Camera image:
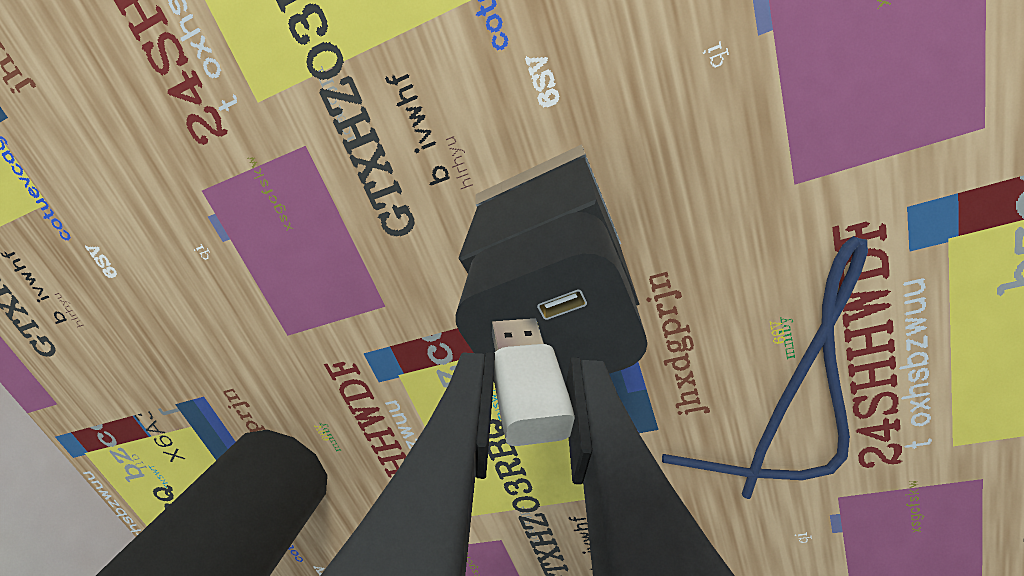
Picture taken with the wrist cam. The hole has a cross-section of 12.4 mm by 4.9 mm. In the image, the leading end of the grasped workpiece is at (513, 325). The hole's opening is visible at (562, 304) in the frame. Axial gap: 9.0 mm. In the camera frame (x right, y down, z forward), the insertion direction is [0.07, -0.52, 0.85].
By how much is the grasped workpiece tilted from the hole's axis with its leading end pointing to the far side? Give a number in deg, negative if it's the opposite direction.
-8.0
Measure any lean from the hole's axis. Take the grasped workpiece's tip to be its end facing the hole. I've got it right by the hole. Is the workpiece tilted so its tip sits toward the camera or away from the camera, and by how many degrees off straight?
Tip toward the camera, 8.0°
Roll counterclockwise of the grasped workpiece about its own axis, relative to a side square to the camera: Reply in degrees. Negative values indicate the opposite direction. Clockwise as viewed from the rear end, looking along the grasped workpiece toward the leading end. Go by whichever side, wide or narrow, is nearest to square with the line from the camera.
-14.2
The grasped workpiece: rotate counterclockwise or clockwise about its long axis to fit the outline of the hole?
Counterclockwise
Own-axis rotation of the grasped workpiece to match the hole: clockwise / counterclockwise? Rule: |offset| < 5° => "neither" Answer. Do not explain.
Counterclockwise
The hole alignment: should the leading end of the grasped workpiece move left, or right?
Right
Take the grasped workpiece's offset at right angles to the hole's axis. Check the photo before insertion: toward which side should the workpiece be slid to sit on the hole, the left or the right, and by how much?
The right, 13.3 mm
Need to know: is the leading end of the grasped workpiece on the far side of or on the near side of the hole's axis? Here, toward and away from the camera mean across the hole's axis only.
Far side
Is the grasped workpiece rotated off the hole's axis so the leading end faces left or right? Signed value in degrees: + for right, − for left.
-13.7
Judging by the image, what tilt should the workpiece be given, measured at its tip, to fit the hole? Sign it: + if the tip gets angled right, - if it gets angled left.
13.7°
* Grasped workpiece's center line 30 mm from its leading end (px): (538, 419)
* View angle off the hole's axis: 33.8°
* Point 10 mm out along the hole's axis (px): (563, 325)
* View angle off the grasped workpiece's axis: 45.2°
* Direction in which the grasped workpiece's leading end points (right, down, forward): [-0.17, -0.62, 0.76]
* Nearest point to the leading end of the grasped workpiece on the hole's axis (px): (563, 323)
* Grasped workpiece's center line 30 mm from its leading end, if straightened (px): (504, 409)
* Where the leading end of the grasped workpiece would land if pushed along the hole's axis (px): (515, 306)
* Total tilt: 15.8°
